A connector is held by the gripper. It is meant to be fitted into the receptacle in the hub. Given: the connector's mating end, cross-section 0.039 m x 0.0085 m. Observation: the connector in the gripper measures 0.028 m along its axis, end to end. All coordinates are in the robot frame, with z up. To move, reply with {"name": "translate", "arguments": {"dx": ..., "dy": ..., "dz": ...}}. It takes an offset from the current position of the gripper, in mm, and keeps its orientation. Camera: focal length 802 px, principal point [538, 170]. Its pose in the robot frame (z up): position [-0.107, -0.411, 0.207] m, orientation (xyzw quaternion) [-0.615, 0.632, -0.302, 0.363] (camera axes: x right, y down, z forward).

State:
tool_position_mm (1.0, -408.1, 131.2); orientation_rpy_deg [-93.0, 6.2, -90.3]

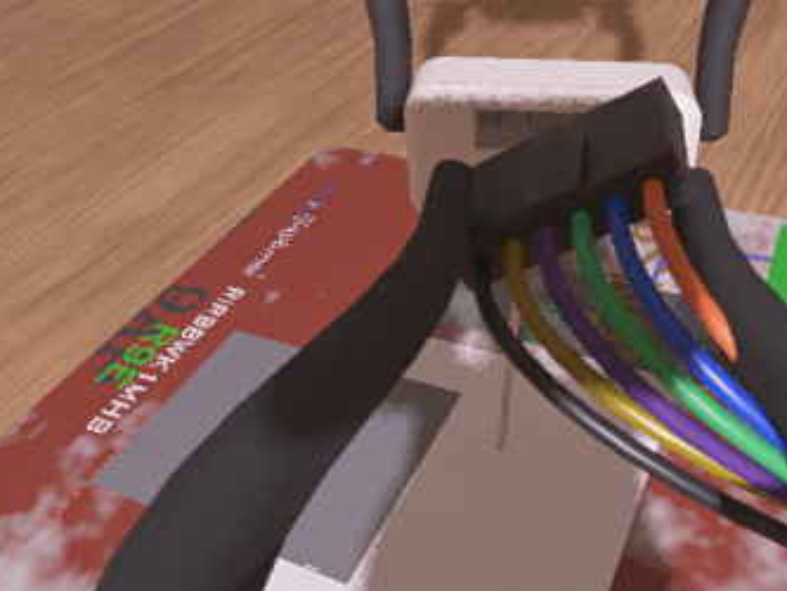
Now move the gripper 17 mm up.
{"name": "translate", "arguments": {"dx": 0.0, "dy": 0.0, "dz": 17.0}}
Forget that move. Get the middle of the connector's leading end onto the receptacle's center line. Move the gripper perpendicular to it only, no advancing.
{"name": "translate", "arguments": {"dx": -0.2, "dy": 0.3, "dz": -4.4}}
